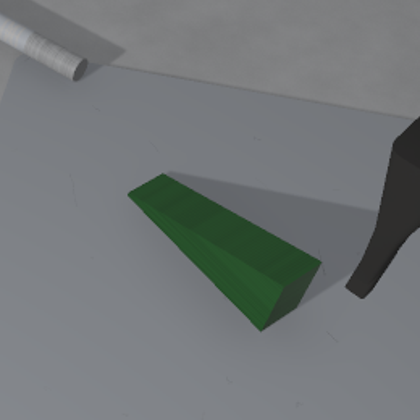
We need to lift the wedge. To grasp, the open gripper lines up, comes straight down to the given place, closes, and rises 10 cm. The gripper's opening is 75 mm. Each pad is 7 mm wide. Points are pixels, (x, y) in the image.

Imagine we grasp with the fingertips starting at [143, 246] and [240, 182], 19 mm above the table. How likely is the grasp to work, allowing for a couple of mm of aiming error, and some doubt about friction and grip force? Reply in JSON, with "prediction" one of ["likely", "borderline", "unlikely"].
{"prediction": "borderline"}
